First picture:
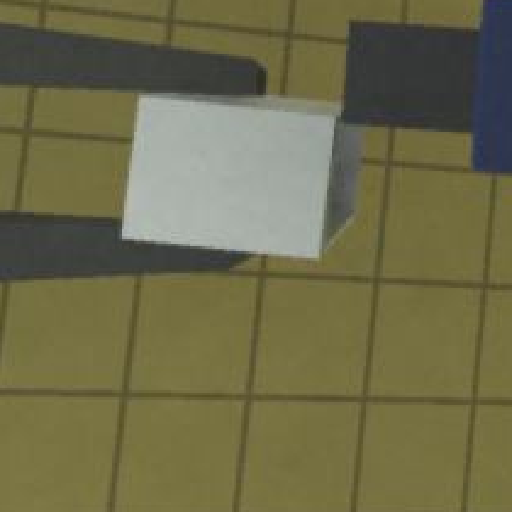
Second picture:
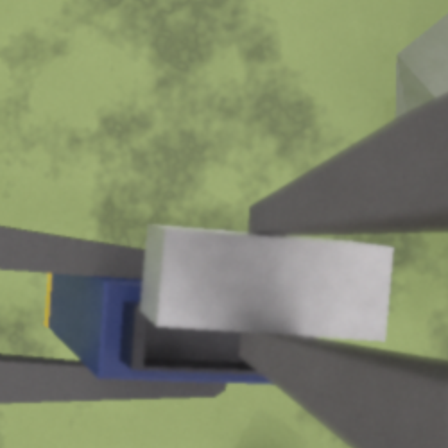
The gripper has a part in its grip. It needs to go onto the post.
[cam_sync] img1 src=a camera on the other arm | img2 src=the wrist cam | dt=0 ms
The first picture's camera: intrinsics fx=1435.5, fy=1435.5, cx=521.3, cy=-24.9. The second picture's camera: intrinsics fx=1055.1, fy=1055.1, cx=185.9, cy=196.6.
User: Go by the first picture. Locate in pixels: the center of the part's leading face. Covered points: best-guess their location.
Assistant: [347, 174]
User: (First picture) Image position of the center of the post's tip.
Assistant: [365, 73]
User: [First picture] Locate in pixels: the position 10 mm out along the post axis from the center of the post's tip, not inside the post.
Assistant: [271, 66]
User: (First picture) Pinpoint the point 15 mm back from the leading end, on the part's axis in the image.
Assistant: [207, 159]
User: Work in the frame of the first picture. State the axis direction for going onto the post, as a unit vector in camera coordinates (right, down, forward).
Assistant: [1.00, 0.07, -0.03]
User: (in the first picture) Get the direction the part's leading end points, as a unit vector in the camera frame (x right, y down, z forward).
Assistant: [0.99, 0.11, 0.02]
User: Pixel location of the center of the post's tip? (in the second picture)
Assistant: [225, 342]
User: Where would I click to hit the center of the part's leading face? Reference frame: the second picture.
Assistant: [247, 275]
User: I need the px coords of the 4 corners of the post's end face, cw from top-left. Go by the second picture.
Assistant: [135, 306], [315, 315], [311, 377], [131, 370]
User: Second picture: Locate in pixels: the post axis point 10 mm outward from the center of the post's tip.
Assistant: [242, 349]
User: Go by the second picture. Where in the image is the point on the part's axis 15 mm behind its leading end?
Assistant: [270, 283]
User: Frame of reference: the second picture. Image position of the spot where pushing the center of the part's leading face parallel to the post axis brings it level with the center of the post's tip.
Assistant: [244, 274]
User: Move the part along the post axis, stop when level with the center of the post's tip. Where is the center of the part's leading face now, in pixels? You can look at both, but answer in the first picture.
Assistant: [360, 175]
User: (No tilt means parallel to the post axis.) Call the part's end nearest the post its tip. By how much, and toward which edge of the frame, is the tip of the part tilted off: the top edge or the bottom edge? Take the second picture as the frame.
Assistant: 3° toward the top edge
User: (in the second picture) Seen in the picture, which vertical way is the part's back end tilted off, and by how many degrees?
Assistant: Down, 3°
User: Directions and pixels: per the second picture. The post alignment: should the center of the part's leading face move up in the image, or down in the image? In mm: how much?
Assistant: Down, 11.2 mm
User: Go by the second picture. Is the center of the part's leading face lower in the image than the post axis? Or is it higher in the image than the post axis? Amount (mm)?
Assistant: Higher, 11.2 mm
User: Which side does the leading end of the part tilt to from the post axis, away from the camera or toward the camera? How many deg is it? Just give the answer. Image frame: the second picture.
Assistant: Away, 2°
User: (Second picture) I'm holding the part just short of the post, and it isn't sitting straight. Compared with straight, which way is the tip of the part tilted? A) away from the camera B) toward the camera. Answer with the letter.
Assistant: A
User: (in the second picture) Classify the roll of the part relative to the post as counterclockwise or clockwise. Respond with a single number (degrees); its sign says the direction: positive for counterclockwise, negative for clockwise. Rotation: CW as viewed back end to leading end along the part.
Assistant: -1
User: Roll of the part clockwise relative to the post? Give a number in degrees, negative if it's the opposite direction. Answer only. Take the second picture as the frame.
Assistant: 1
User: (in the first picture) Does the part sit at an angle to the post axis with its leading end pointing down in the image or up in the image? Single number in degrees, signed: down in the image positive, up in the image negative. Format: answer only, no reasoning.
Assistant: 2
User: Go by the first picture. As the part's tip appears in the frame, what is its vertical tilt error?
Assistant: Tip tilted down
